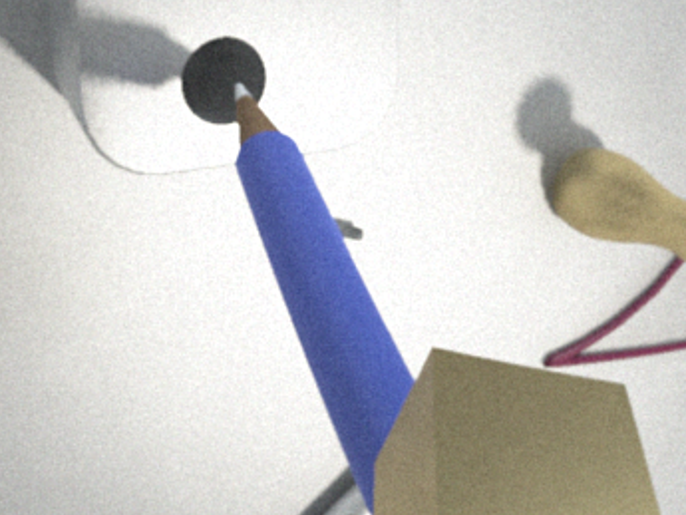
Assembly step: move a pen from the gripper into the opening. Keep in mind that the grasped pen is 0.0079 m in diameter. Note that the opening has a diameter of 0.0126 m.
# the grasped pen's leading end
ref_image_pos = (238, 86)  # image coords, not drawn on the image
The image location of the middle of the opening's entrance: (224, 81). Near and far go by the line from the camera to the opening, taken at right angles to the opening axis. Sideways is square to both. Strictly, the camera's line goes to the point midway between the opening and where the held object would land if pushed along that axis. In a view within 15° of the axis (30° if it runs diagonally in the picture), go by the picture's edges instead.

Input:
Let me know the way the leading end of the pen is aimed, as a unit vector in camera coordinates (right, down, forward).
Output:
[-0.38, -0.52, 0.76]

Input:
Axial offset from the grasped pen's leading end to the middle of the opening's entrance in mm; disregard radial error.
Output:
4 mm

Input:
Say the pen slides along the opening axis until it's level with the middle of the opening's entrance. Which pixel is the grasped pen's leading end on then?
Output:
(229, 80)

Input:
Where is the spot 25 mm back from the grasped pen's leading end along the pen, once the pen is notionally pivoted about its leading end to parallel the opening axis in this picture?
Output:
(316, 130)

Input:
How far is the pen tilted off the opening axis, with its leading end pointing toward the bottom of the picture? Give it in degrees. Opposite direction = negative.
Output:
-20

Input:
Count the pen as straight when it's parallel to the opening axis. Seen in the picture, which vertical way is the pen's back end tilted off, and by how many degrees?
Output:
Down, 20°

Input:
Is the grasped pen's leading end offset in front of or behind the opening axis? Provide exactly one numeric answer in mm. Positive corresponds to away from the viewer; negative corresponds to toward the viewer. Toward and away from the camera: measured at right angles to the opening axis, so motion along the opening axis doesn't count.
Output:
1

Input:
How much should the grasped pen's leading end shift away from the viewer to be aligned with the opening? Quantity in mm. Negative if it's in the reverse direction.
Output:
-1
